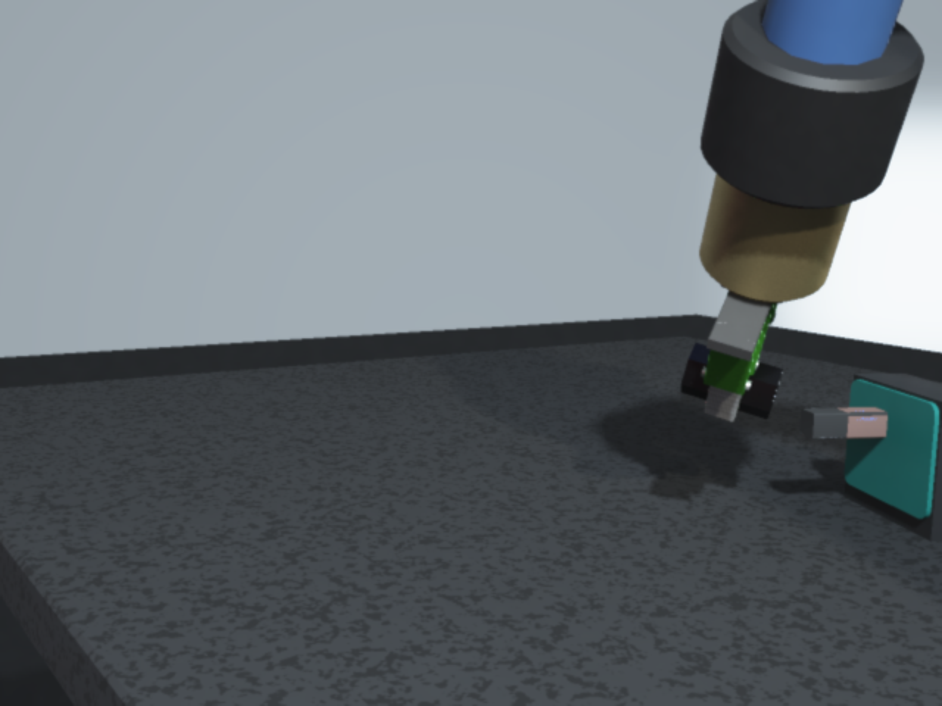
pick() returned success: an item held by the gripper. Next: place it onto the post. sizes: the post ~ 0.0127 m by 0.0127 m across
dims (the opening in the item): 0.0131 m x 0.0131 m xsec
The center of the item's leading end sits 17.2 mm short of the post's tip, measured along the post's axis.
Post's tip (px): [806, 423]
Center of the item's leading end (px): [775, 394]
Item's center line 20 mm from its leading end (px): [734, 381]
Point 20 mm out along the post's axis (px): [768, 424]
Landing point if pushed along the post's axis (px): [808, 394]

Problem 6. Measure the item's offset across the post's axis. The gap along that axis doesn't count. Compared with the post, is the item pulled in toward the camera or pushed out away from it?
Pulled in

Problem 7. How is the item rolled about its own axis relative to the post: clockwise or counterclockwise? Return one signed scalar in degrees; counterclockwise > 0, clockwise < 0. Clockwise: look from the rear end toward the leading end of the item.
-35

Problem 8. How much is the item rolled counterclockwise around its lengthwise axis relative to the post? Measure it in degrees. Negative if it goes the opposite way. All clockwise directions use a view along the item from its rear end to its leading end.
-35

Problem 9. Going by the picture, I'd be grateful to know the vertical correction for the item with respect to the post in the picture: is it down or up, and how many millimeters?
Down, 14.3 mm

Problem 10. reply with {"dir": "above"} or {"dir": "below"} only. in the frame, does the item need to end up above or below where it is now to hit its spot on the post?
{"dir": "below"}

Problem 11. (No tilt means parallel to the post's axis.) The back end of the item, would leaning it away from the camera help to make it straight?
No

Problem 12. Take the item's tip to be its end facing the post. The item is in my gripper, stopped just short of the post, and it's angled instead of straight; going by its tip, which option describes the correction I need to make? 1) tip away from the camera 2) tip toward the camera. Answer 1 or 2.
1
